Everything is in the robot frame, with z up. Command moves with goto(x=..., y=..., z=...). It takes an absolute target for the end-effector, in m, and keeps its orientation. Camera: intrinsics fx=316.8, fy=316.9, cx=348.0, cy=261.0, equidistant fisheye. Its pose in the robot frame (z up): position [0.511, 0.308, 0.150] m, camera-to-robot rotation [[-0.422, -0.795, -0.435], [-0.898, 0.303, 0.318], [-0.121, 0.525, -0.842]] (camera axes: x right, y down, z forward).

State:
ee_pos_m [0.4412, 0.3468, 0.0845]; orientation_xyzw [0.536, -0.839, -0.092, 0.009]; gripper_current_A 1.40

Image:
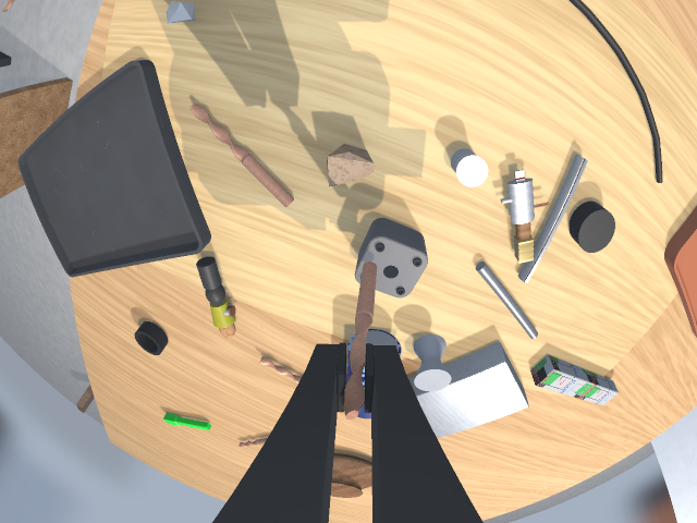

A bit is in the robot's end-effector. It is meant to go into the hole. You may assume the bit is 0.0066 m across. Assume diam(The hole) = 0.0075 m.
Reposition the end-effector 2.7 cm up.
goto(x=0.4412, y=0.3468, z=0.1115)

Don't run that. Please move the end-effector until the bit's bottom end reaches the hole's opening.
goto(x=0.4308, y=0.3406, z=0.0775)
